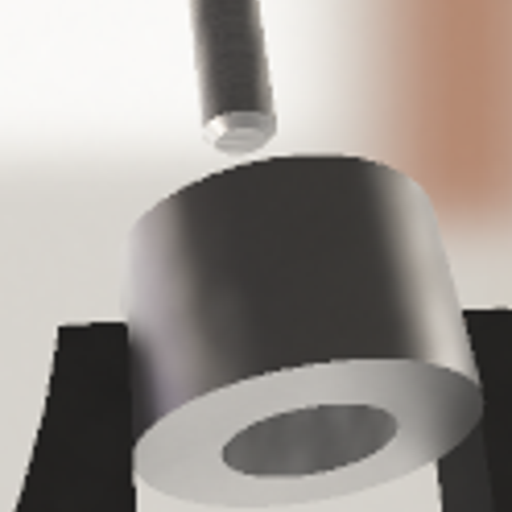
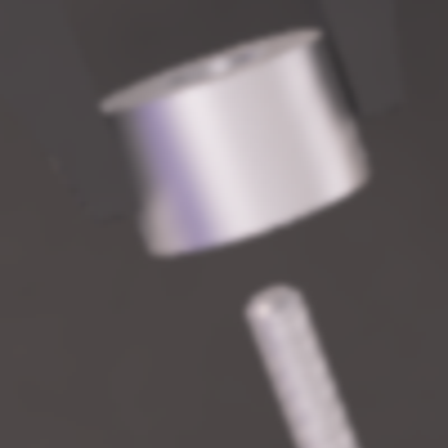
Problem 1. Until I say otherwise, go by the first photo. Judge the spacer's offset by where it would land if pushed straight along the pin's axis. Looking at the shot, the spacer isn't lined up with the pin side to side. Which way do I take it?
Left
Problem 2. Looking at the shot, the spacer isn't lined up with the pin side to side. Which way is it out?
Right
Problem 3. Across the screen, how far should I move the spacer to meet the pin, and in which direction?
2 mm to the left
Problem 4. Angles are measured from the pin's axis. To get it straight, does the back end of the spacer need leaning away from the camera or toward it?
Away from the camera
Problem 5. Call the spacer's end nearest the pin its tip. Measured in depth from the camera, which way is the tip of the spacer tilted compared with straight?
Away from the camera
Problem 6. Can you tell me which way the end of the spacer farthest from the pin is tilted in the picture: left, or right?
Right
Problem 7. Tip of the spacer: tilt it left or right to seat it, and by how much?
Right by 3°
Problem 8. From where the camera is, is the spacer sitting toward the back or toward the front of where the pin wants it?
back
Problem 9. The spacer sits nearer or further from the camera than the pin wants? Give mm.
Further, 2 mm.
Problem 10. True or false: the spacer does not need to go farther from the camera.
True
